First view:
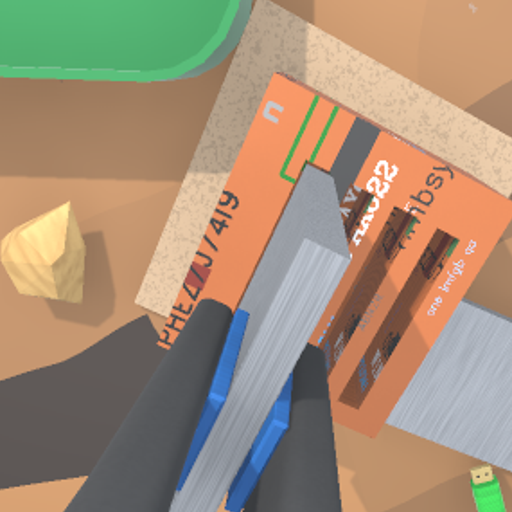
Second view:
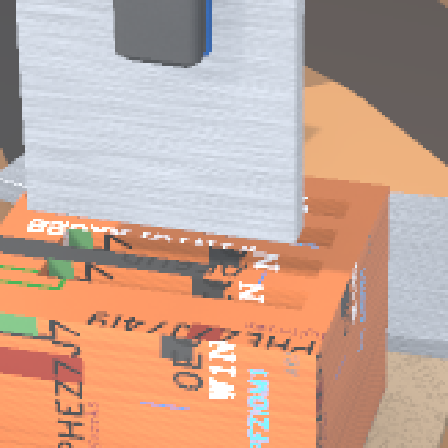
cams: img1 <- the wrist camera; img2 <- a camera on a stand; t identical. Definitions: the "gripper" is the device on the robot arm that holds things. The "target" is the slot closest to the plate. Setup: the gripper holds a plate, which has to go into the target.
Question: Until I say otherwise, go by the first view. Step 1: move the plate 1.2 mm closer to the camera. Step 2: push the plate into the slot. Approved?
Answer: No. That move goes the wrong way. Shift the plate 1.2 mm farther from the camera. Then guide it straight in.
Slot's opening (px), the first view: [270, 264]
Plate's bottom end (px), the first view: [267, 277]
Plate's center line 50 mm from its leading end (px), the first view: [249, 369]
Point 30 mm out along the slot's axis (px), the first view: [262, 303]
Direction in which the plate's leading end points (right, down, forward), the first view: [-0.01, -0.41, 0.91]
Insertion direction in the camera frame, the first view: [-0.01, -0.41, 0.91]
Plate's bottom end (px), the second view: [164, 219]
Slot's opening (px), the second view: [172, 283]
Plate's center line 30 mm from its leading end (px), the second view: [161, 86]
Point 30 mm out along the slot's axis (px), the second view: [169, 154]
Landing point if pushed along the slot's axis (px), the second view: [166, 283]
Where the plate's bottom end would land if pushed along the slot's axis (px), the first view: [271, 260]
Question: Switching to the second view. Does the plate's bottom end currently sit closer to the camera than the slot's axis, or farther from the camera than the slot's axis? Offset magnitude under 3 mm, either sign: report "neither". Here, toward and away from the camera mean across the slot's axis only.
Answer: neither
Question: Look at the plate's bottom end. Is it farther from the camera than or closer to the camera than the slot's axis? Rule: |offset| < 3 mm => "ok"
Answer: ok
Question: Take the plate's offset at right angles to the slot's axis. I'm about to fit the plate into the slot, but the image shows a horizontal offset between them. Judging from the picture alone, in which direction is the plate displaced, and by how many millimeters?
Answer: Left, 1.2 mm.
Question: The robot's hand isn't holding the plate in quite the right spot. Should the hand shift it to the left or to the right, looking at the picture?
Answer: It should shift it to the right.
